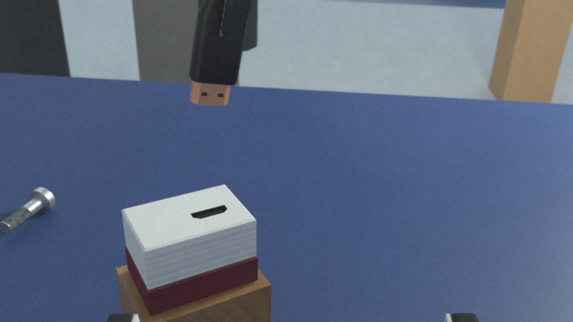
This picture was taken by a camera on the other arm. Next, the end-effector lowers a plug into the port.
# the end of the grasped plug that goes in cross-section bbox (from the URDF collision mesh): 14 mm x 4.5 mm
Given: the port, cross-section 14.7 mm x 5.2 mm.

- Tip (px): [209, 103]
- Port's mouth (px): [209, 212]
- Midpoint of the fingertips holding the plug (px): [224, 33]
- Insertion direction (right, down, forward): [-0.03, 0.88, 0.47]
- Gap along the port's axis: 44.4 mm
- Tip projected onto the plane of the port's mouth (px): [213, 204]
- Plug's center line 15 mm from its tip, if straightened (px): [207, 64]
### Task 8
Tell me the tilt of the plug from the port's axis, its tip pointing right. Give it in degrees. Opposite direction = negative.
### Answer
-11
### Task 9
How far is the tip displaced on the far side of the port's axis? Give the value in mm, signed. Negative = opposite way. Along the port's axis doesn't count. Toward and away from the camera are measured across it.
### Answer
5.9
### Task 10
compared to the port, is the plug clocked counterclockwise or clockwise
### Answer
clockwise
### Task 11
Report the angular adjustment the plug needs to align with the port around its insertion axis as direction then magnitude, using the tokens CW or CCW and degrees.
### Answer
CCW 7
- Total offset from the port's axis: 6.1 mm
